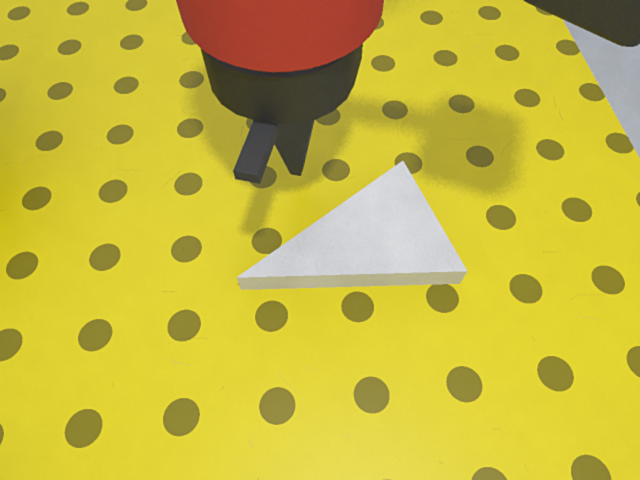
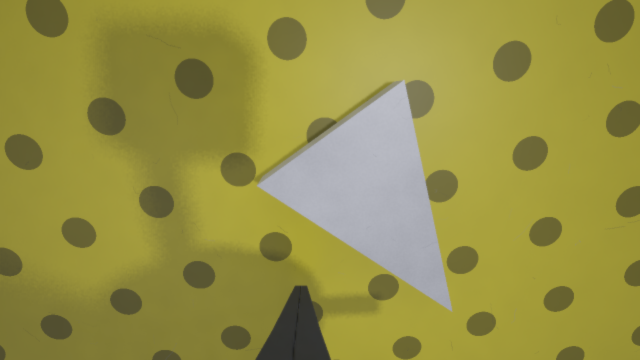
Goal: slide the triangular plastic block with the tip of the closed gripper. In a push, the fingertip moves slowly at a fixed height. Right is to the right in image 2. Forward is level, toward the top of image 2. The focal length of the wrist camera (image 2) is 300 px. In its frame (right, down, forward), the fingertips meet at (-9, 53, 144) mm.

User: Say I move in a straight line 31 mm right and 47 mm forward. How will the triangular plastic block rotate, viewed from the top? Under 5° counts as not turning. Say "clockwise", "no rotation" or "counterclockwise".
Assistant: no rotation

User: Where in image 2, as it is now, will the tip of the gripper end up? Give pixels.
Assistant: (369, 196)

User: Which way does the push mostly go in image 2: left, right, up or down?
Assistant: up
